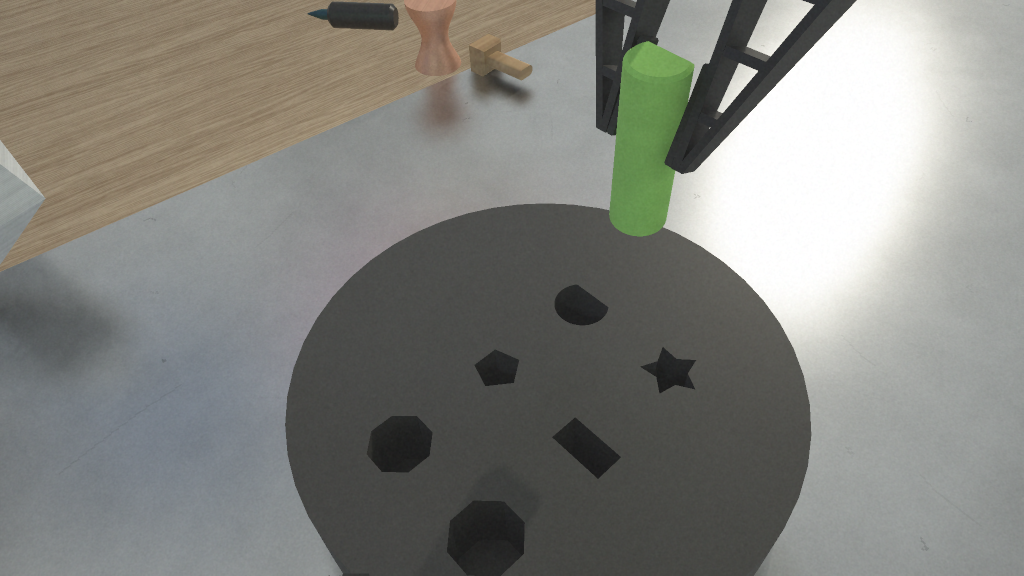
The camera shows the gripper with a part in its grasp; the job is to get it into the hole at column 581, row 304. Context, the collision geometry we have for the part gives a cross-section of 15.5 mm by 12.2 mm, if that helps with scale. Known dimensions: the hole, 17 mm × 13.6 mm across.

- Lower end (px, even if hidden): [637, 217]
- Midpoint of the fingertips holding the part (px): [643, 148]
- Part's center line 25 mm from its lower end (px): [646, 147]
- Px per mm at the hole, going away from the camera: 2.4
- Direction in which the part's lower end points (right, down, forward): [0.05, 0.61, 0.79]
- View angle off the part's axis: 44.0°
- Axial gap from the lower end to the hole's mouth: 36 mm
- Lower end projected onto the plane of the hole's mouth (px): [625, 302]
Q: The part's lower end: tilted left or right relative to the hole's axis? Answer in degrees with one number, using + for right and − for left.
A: +0.2
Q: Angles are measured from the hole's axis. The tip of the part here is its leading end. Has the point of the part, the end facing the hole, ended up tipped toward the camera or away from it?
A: Away from it
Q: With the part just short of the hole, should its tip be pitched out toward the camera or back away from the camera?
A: Out toward the camera
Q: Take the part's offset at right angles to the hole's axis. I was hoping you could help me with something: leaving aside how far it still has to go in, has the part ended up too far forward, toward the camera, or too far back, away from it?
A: back
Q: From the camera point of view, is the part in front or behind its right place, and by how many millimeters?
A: Behind, 3 mm
